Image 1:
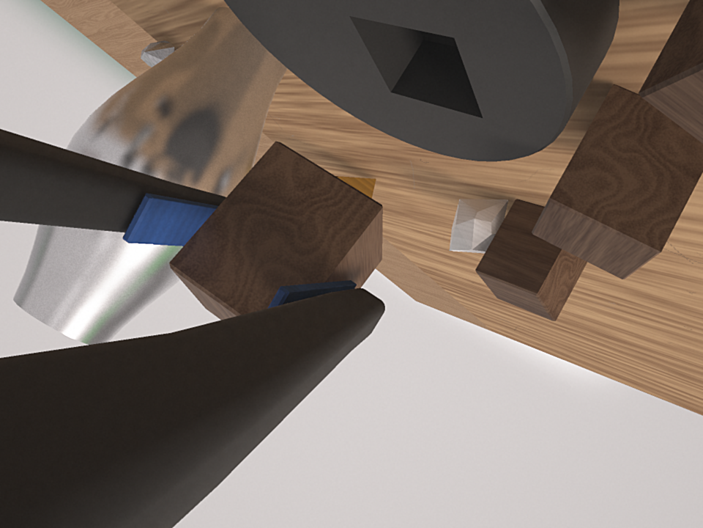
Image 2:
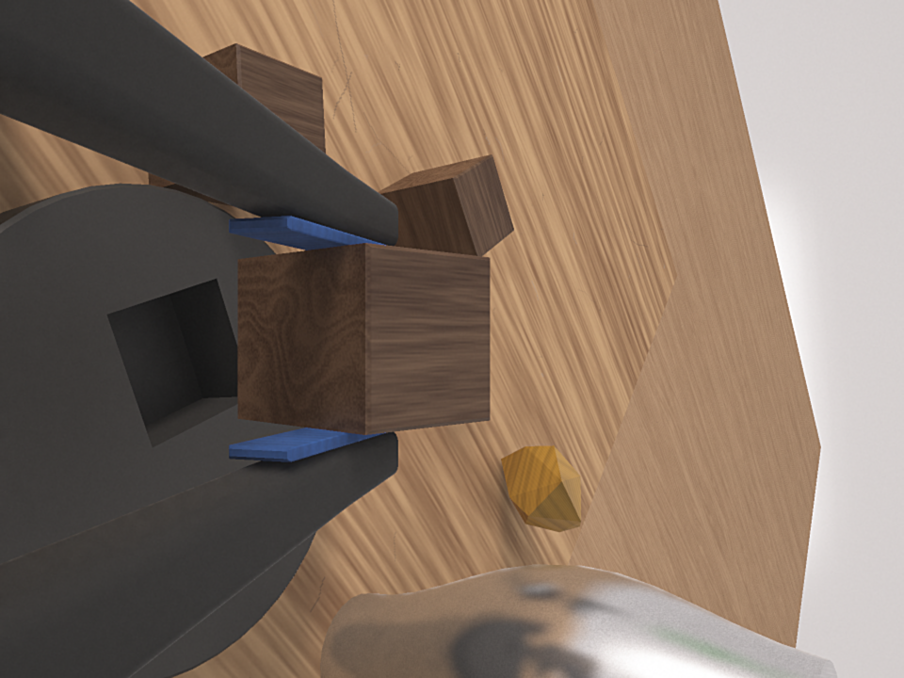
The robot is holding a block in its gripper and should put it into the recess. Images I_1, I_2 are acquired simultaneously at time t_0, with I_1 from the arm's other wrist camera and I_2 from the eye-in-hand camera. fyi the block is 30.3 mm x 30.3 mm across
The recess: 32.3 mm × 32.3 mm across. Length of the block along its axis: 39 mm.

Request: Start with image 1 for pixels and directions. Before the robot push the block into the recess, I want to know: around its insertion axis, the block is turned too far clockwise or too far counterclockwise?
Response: Too far clockwise
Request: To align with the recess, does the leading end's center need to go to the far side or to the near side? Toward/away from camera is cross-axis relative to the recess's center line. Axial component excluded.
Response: far side
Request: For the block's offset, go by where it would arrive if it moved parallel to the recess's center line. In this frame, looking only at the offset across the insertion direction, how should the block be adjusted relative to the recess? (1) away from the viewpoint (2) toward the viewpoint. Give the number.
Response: 1
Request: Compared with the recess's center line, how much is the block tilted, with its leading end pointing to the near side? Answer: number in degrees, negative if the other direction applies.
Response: -7.3
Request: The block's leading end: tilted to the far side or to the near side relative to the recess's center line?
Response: far side
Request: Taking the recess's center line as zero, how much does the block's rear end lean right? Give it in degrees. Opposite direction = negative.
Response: -6.5
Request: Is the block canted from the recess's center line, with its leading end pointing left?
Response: no
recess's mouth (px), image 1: (418, 68)
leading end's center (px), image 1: (334, 202)
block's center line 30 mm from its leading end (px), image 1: (259, 295)
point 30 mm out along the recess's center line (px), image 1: (361, 159)
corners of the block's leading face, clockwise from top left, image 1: (280, 142), (382, 204), (381, 255), (296, 200)
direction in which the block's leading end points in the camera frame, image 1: [0.58, -0.76, 0.28]
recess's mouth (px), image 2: (186, 358)
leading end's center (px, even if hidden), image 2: (301, 338)
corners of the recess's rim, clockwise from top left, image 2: (106, 314), (216, 278), (252, 396), (152, 447)
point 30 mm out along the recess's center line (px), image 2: (272, 351)
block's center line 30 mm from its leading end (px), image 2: (401, 338)
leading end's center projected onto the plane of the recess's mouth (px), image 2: (165, 351)
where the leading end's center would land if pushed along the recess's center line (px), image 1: (423, 59)
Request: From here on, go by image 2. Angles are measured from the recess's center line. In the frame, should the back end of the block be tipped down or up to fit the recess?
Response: up
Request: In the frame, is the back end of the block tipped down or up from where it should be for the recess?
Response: down
